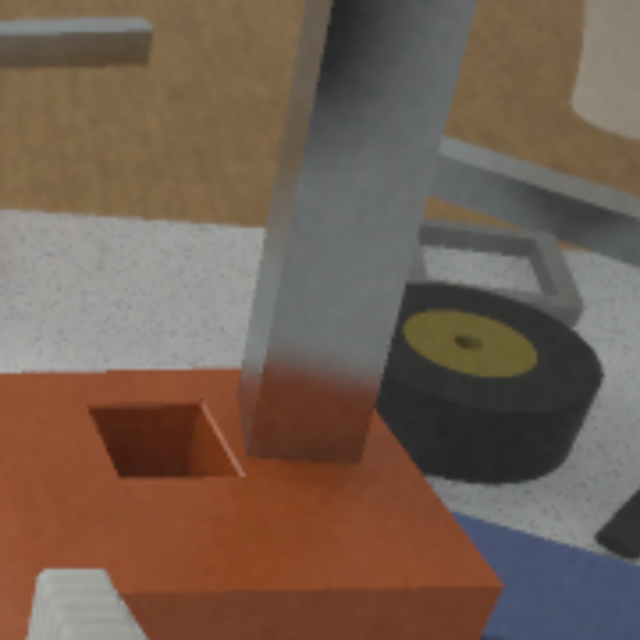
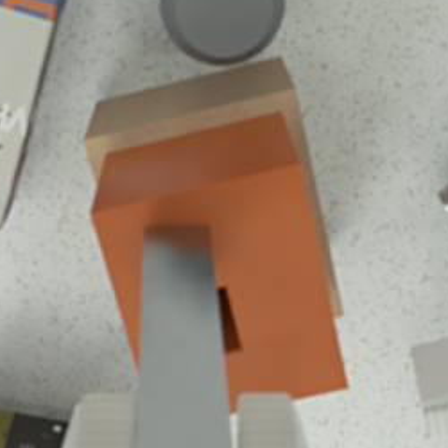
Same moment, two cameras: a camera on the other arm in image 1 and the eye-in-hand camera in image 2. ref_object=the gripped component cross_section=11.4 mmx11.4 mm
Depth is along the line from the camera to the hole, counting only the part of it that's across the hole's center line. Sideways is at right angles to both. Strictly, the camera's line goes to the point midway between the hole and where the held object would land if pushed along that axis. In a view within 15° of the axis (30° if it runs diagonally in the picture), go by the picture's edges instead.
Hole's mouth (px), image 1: (162, 438)
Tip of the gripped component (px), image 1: (295, 428)
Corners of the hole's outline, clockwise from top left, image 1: (89, 405), (201, 402), (241, 474), (121, 476)
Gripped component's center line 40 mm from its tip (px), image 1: (365, 99)
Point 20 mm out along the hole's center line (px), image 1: (199, 287)
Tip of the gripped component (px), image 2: (177, 254)
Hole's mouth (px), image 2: (199, 326)
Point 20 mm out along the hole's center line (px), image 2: (200, 381)
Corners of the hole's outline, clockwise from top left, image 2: (155, 302), (226, 286), (242, 349), (173, 365)
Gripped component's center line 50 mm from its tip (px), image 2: (182, 427)
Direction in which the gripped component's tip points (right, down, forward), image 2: [-0.02, -0.43, 0.90]
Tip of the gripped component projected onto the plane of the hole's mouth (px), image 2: (177, 253)
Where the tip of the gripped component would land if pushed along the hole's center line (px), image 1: (294, 433)
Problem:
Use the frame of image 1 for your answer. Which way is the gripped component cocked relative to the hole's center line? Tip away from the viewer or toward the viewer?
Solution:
Away
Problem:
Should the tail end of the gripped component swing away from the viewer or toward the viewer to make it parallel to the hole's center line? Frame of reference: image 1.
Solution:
Away
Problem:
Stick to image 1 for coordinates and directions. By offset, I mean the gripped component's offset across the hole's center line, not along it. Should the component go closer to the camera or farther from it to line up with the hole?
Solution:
Closer
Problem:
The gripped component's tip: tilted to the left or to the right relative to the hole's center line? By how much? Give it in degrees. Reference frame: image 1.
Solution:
Right, 4 degrees
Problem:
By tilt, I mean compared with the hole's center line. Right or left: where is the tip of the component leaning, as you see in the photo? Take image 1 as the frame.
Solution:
right
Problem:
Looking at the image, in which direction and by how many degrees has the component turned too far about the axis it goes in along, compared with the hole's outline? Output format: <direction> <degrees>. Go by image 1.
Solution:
clockwise 14
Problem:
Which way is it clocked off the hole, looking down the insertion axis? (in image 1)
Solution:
Clockwise
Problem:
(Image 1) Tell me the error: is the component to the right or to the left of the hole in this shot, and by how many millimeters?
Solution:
To the right, 13.0 millimeters
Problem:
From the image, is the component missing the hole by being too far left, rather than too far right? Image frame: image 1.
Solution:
No
